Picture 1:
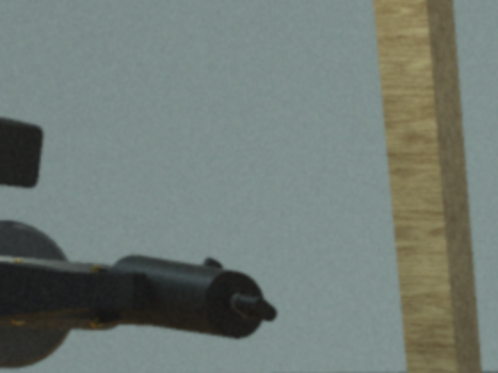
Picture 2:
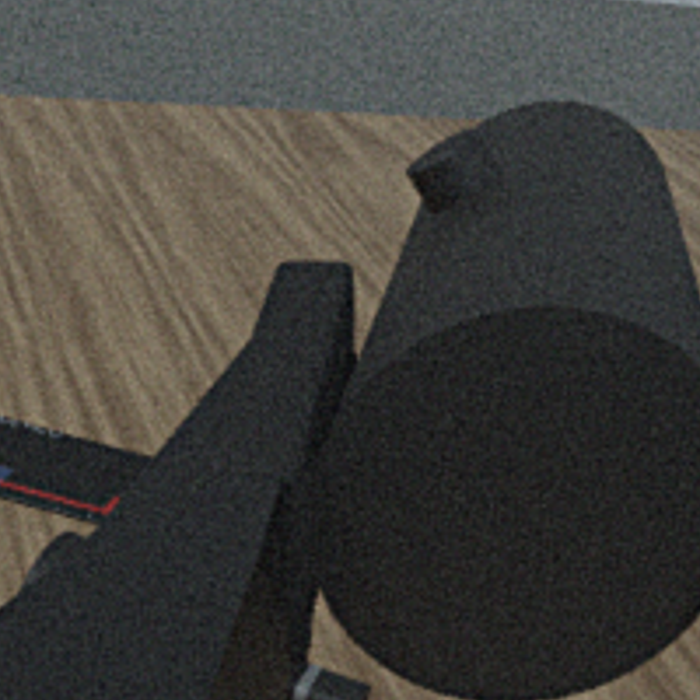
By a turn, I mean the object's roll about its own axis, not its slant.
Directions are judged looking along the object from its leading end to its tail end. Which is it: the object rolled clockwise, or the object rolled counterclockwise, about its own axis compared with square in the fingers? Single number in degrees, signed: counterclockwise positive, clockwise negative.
-31.1

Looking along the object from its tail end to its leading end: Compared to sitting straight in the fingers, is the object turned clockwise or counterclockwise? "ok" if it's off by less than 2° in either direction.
Counterclockwise

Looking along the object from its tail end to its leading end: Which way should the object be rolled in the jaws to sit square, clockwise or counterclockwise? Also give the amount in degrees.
31.1° clockwise

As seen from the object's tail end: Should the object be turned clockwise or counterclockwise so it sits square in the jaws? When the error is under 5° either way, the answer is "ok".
Clockwise
